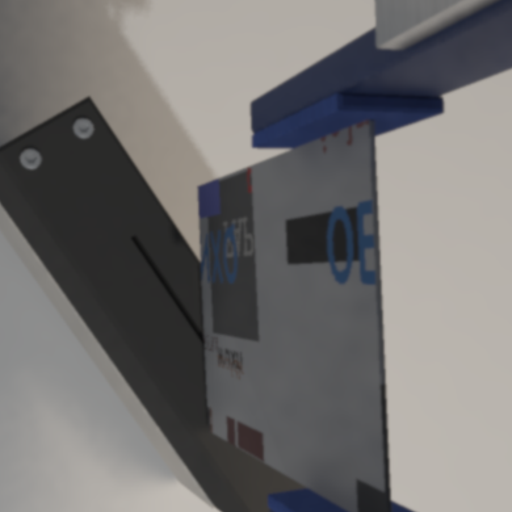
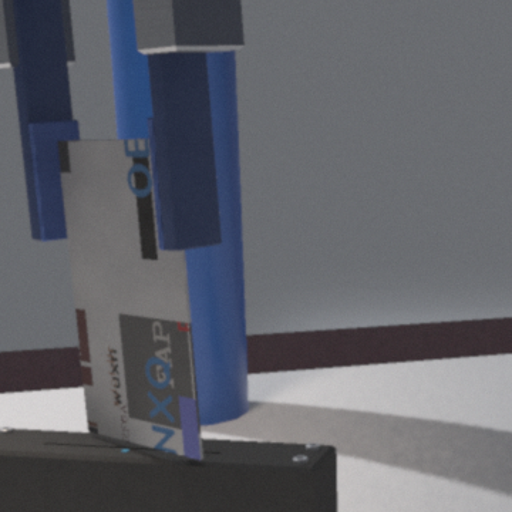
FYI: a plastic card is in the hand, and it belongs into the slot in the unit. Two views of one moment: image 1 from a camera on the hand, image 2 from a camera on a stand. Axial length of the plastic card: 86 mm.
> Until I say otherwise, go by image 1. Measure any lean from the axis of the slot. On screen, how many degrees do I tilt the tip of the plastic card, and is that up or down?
2°, down
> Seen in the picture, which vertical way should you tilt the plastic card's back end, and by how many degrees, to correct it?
Up, 2°
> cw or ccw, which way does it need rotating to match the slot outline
ccw
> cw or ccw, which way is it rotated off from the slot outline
cw
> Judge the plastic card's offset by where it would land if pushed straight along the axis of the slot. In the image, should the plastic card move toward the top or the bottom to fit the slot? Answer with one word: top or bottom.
bottom
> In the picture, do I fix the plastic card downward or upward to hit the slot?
Fix it downward in the picture.
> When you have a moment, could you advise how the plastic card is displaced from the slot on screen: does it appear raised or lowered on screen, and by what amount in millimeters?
Raised, 6.6 mm
